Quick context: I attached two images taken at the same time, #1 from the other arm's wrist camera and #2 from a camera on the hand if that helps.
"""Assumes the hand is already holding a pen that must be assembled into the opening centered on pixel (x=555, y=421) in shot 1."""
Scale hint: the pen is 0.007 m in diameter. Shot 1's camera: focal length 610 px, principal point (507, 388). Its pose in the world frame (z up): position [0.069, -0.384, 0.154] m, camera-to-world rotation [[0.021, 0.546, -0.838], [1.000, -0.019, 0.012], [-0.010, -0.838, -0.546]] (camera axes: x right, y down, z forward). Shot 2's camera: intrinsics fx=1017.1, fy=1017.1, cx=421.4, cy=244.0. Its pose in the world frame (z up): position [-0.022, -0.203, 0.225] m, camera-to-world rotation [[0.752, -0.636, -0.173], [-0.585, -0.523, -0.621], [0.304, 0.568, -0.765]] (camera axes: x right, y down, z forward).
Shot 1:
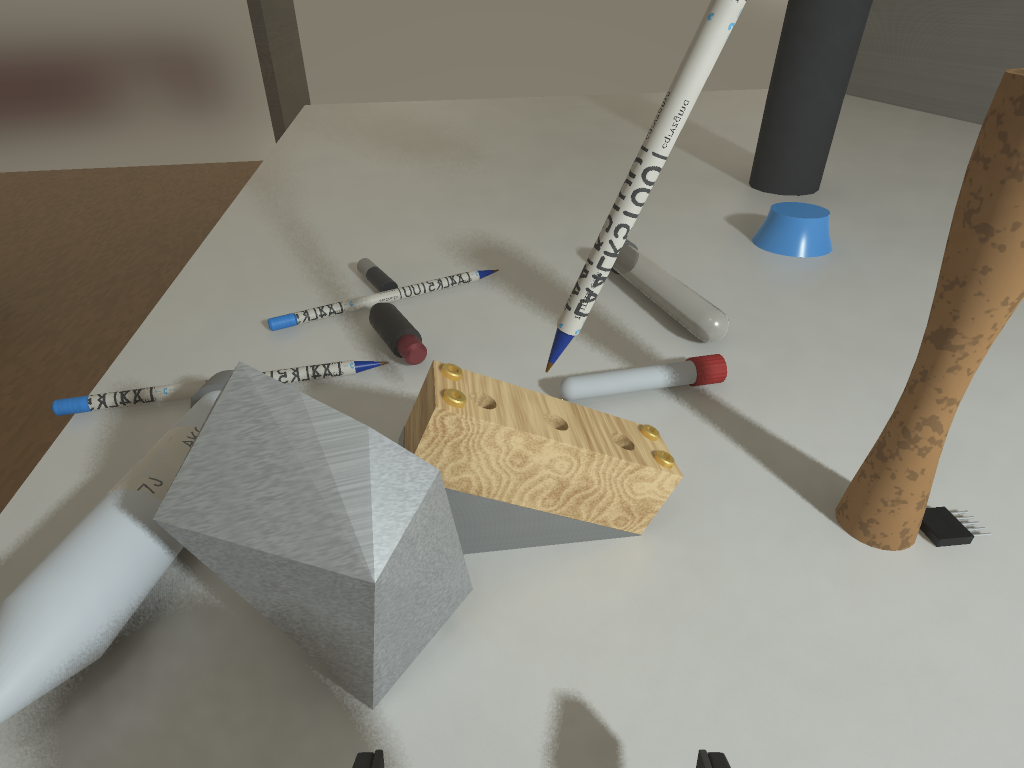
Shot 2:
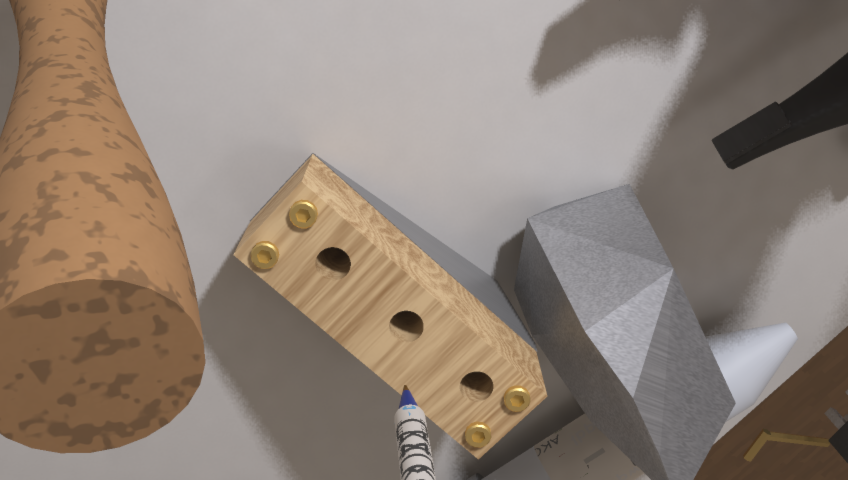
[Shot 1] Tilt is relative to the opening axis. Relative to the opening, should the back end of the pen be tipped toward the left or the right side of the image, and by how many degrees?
Toward the right side, 2 degrees

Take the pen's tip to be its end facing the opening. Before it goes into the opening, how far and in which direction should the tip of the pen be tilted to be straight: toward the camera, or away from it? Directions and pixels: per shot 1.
4° toward the camera

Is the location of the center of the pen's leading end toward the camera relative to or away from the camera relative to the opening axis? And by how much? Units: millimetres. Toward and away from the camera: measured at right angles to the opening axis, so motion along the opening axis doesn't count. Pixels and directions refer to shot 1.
Away, 4.0 mm

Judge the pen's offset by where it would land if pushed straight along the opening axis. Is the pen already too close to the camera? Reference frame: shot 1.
No
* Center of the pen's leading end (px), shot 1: (546, 371)
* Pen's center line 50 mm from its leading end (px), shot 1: (620, 220)
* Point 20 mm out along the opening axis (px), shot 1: (586, 368)
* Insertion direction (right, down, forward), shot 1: [-0.40, 0.79, 0.45]
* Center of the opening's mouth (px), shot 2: (406, 326)
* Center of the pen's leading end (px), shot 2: (405, 386)
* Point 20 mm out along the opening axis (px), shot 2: (405, 362)
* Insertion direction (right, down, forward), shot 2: [0.00, -0.33, 0.94]
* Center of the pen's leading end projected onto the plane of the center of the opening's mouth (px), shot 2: (405, 365)
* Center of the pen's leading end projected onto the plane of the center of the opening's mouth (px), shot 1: (530, 400)

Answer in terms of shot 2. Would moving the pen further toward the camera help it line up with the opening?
Yes

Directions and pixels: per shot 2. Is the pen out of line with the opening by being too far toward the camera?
No
